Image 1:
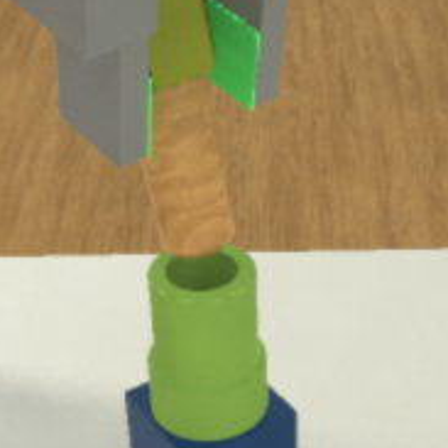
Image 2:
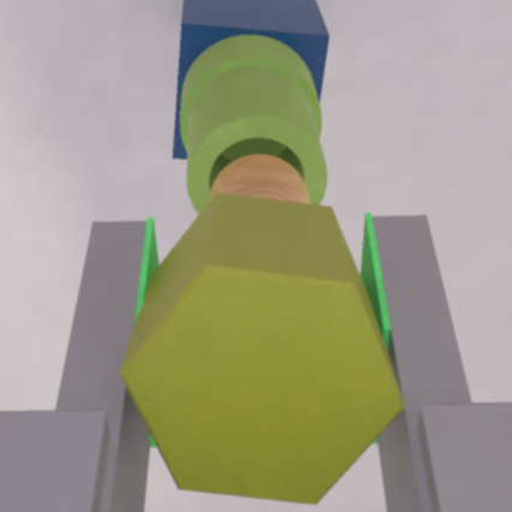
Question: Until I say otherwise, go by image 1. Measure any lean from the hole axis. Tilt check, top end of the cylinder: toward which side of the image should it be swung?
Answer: Right

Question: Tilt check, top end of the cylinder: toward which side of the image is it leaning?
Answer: Left

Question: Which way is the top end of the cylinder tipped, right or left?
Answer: It's tipped left.

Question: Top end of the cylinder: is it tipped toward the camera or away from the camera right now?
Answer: away

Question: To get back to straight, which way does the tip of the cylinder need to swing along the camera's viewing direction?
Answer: Away from the camera

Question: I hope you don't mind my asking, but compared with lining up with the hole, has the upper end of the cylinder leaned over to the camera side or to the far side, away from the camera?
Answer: Far side
